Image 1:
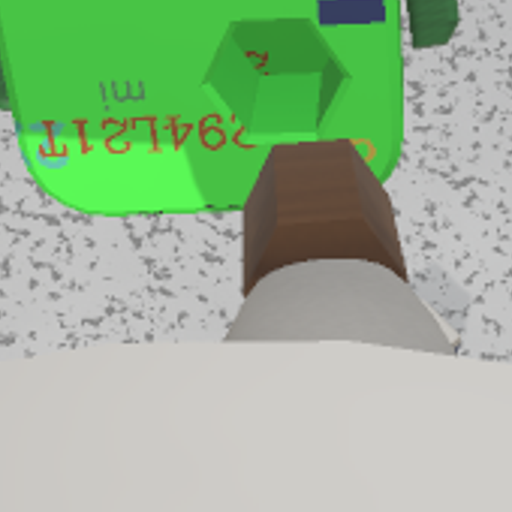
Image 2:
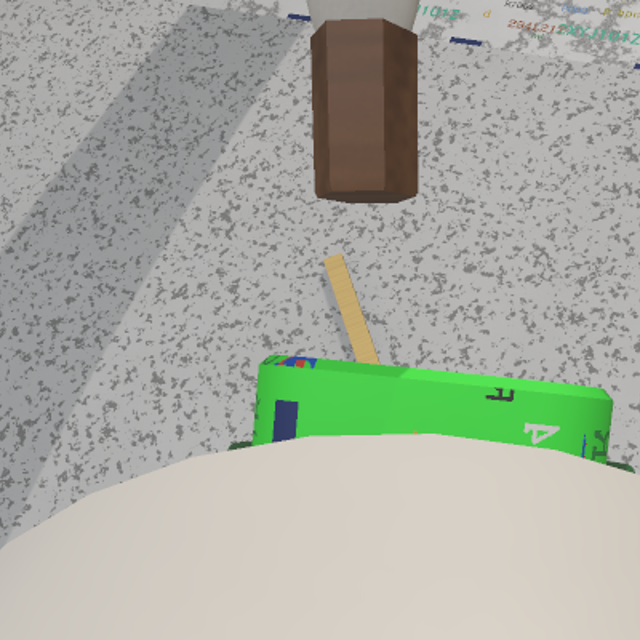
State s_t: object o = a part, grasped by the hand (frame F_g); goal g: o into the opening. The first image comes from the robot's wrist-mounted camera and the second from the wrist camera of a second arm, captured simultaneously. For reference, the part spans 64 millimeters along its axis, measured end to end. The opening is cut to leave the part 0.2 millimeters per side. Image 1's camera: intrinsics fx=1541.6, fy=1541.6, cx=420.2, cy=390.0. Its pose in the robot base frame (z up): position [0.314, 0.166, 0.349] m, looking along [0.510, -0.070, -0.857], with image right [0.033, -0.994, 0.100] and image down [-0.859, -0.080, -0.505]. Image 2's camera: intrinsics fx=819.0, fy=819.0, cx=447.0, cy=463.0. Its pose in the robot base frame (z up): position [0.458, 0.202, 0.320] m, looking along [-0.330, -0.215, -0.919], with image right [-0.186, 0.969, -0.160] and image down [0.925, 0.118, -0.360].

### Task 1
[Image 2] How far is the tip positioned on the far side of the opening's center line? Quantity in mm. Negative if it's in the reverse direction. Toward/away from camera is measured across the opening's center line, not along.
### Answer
+3
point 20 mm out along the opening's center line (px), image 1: (261, 176)
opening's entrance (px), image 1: (276, 82)
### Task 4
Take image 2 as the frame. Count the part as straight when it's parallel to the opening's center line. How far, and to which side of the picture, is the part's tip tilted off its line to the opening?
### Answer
6° to the right
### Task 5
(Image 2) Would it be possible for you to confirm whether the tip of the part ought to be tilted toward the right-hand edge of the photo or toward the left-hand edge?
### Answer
It ought to be tilted toward the left-hand edge.
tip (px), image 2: (366, 197)
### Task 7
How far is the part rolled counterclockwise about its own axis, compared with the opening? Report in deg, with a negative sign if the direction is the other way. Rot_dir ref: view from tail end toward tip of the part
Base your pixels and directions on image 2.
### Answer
0
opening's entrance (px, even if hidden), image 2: (384, 369)
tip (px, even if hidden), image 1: (315, 199)
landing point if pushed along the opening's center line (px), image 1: (325, 100)
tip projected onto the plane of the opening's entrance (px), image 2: (350, 366)
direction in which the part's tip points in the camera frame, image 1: [-0.10, -0.48, 0.87]
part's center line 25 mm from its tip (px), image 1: (330, 326)
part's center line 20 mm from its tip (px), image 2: (363, 21)
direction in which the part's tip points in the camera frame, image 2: [0.00, 0.98, 0.17]
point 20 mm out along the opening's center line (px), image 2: (400, 201)
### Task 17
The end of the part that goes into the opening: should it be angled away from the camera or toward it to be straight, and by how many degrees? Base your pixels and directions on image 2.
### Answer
Toward the camera, 5°
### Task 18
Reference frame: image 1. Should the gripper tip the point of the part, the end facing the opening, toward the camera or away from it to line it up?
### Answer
Toward the camera
